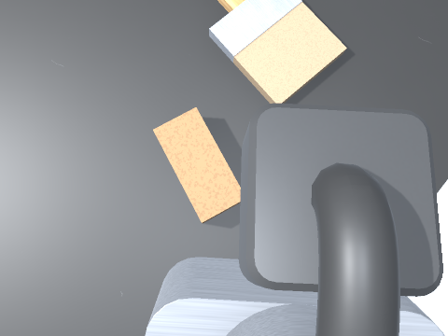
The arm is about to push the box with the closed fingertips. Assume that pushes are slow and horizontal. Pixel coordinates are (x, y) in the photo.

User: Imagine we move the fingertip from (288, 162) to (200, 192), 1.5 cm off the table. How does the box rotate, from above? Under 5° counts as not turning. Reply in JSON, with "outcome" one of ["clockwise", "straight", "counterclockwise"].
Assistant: {"outcome": "clockwise"}

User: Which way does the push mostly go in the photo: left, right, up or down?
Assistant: left
